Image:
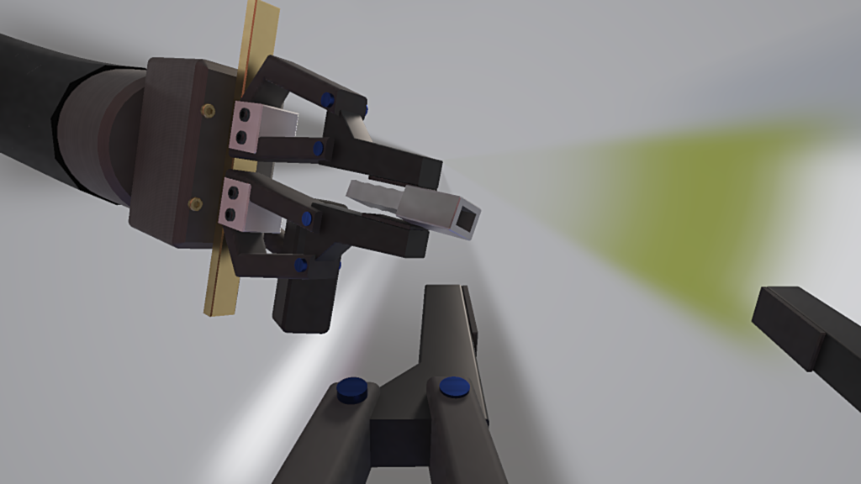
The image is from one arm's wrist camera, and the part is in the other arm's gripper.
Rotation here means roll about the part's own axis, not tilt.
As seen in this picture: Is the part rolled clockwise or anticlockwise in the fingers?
clockwise

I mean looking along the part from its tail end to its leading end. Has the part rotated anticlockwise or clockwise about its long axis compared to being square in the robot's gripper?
anticlockwise

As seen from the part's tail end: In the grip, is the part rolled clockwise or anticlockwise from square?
anticlockwise

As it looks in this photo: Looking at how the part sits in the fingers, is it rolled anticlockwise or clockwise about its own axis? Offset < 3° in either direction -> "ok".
clockwise
